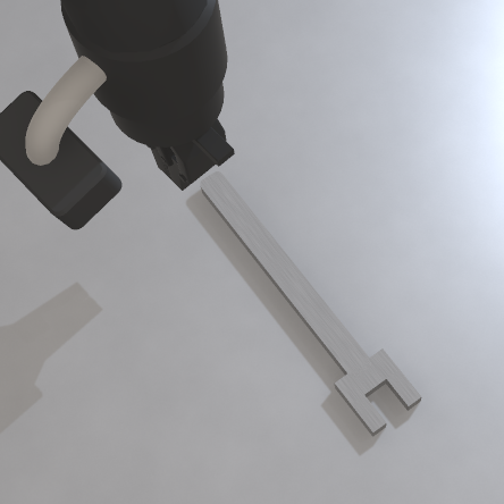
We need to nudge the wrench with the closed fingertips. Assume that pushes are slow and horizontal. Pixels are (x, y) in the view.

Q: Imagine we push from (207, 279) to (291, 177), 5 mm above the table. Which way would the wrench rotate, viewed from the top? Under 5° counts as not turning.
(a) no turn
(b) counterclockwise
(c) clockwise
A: c
